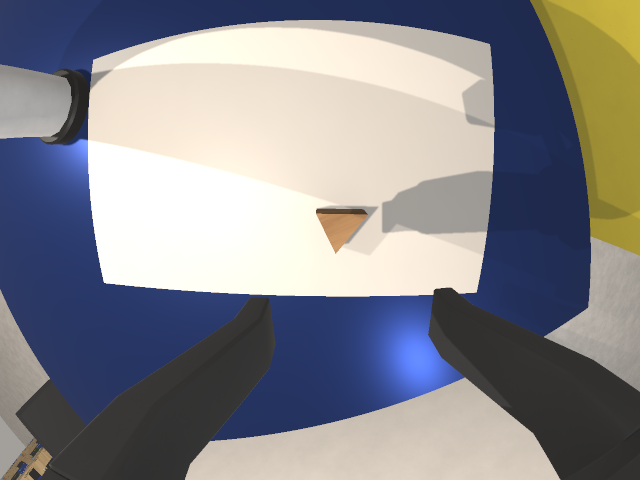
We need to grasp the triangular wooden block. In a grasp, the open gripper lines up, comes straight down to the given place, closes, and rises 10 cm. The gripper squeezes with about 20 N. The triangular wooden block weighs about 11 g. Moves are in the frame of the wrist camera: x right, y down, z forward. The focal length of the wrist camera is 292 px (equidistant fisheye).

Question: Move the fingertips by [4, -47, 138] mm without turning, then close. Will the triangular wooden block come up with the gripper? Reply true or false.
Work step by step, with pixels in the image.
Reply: Open fingertips: [302, 222] and [376, 219]
Their height above the table: 13 mm
Way in: clear.
The fingers overlap it by 15 mm from their tips.
Width at the pads: 41 mm
Once gripped, the pads press on it head-on.
Weight: about 11 g
Center of mass: [339, 224], 5 mm horizontally from the middle of where it's gripped
The pads can hold that.
Answer: true

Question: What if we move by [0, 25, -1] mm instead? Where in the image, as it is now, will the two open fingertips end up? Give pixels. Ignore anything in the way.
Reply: [274, 380] and [426, 371]

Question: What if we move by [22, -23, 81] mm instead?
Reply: [325, 254] and [418, 250]

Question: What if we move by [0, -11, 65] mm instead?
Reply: [289, 274] and [392, 269]

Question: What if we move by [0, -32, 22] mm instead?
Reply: [279, 241] and [415, 235]

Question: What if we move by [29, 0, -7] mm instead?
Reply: [349, 328] and [499, 311]

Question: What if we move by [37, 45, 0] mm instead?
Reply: [362, 418] and [490, 396]

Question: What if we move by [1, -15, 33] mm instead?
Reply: [283, 275] and [409, 269]

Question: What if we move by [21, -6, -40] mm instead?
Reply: [330, 346] and [537, 319]
